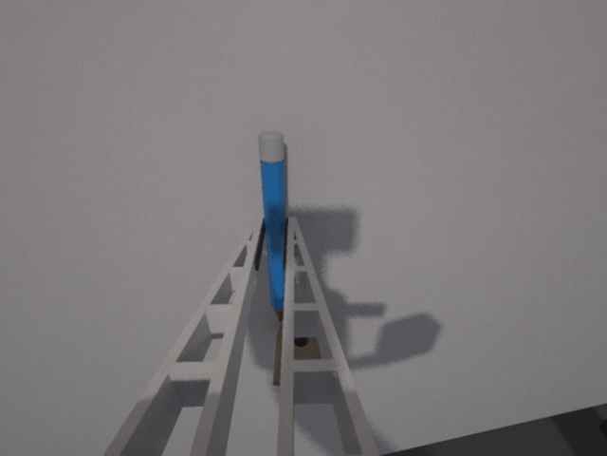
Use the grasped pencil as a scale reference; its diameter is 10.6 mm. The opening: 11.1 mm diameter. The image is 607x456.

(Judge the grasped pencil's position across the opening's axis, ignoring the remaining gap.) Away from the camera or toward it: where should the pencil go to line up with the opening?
Toward it
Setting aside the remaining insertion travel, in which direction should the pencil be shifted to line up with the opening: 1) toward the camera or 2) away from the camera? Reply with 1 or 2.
1
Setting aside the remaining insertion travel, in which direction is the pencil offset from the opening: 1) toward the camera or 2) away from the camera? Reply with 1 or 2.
2
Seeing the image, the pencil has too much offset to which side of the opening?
The left
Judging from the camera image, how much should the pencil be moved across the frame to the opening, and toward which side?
15.0 mm toward the right
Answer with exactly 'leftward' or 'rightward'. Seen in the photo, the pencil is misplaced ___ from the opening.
leftward
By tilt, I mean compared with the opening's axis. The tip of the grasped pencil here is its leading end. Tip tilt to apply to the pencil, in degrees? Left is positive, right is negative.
+10.5°
